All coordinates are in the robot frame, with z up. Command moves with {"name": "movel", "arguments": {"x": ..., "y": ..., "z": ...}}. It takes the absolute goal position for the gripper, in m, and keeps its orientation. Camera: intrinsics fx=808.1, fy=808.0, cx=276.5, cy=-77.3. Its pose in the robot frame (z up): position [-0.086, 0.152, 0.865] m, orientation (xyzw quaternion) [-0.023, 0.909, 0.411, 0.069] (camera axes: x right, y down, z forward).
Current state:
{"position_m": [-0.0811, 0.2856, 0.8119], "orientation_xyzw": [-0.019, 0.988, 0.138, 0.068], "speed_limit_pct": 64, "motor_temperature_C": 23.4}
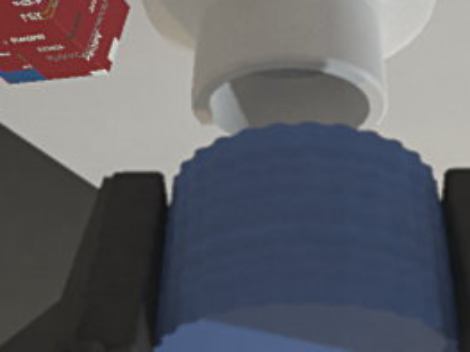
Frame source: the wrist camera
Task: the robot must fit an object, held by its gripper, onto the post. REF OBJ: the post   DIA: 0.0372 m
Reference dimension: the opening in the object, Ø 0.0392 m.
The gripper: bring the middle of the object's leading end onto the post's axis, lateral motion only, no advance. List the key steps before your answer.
Now at [-0.0811, 0.2856, 0.8119]
Move by [0.0024, 0.0038, 0.0003]
x: -0.0811 + 0.0024 = -0.0787
y: 0.2856 + 0.0038 = 0.2894
z: 0.8119 + 0.0003 = 0.8122
Answer: {"name": "movel", "arguments": {"x": -0.0787, "y": 0.2894, "z": 0.8122}}
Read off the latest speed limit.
64%
